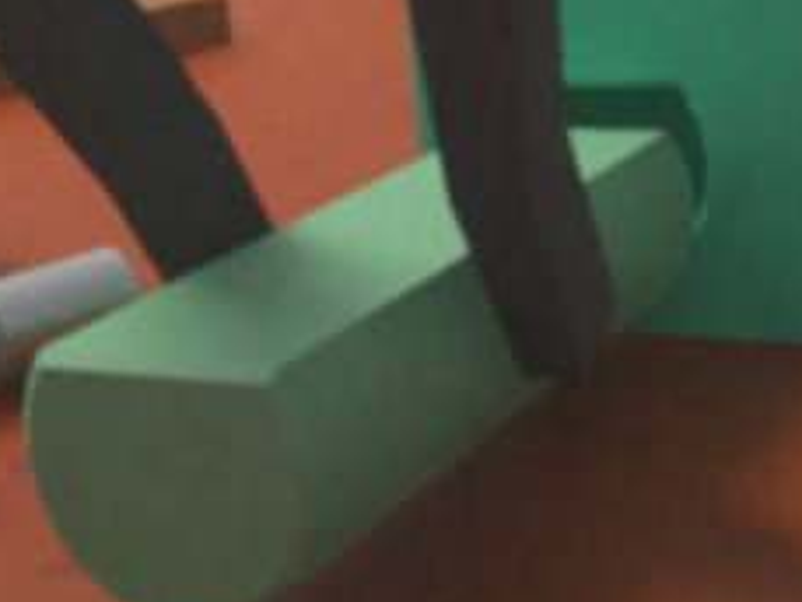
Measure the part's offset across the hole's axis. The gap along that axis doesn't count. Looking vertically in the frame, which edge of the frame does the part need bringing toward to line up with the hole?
The top edge

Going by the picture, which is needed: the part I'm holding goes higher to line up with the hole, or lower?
higher
